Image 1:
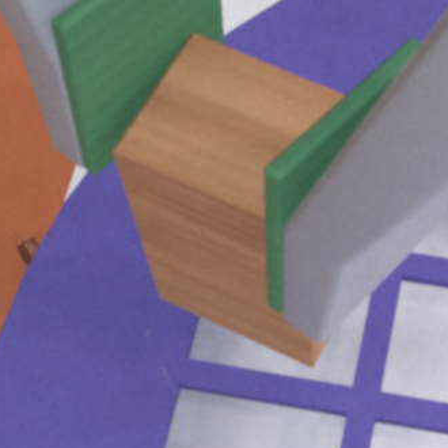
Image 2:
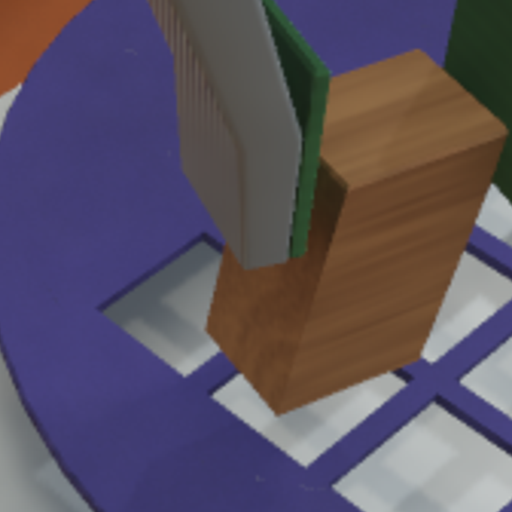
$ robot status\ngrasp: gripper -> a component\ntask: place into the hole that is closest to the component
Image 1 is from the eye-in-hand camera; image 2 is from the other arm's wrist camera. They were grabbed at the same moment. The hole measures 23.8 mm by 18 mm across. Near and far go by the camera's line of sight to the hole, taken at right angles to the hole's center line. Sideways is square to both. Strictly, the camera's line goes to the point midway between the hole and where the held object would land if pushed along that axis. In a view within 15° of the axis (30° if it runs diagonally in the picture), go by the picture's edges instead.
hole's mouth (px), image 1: (281, 313)
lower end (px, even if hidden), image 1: (265, 281)
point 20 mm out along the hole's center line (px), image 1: (270, 249)
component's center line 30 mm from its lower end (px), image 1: (251, 169)
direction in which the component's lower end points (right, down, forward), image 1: [0.00, 0.43, 0.91]
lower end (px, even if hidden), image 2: (310, 347)
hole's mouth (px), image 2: (310, 384)
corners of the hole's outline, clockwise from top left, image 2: (206, 392), (315, 308), (414, 377), (305, 467)
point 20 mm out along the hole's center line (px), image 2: (341, 283)
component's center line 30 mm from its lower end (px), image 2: (366, 173)
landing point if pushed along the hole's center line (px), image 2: (298, 388)
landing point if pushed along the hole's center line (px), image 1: (270, 306)
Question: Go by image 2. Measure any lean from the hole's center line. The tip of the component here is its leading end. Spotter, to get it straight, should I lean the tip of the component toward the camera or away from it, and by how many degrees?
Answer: Away from the camera, 2°
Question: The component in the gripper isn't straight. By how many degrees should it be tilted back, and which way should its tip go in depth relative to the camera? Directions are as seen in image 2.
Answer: 2°, tip away from the camera
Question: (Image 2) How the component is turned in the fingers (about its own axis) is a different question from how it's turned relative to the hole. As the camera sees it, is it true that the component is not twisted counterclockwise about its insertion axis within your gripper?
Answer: No
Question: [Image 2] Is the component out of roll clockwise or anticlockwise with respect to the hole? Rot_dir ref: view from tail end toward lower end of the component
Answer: clockwise
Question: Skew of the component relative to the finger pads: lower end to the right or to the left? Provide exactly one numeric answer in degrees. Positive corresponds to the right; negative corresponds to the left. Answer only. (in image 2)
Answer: -3
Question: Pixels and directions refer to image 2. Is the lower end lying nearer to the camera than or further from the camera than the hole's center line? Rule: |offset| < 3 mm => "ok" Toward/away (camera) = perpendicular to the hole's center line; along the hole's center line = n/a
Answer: ok
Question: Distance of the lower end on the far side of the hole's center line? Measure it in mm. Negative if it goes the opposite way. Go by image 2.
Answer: -1
